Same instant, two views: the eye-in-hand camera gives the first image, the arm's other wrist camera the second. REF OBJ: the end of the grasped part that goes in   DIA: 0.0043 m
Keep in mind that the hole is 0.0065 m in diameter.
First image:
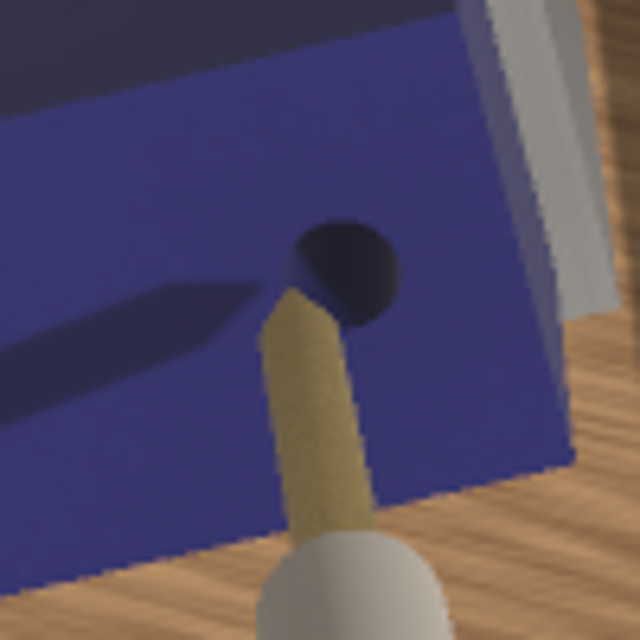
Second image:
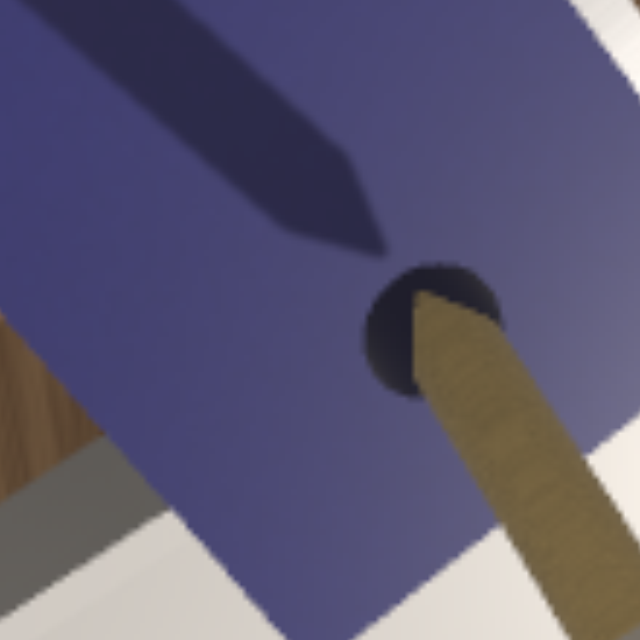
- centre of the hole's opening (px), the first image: [342, 275]
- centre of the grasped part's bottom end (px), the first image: [290, 293]
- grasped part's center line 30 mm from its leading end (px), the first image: [336, 542]
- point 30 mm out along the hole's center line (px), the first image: [336, 525]
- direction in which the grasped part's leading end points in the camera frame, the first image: [-0.11, -0.24, 0.96]
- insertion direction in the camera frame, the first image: [-0.02, -0.25, 0.97]
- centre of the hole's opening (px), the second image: [432, 332]
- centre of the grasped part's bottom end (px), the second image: [421, 297]
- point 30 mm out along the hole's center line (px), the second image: [598, 595]
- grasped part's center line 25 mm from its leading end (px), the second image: [582, 556]
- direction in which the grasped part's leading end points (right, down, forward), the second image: [-0.16, -0.60, 0.78]
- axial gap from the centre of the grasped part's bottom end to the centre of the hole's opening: 2 mm
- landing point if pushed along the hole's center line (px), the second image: [410, 279]
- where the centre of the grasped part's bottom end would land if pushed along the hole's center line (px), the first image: [291, 275]
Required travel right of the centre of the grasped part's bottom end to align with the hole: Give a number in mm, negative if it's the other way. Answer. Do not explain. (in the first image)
3
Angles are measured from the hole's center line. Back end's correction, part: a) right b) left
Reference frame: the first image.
b
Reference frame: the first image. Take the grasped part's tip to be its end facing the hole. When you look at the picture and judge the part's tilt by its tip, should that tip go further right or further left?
The tip should go further right.
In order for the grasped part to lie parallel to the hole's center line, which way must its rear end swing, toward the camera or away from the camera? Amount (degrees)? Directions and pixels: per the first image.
away, 1 deg
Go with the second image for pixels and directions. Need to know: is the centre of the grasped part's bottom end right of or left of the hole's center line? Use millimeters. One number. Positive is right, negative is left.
-1
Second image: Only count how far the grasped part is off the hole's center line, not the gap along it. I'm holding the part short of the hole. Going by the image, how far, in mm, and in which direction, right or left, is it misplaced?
1 mm, left
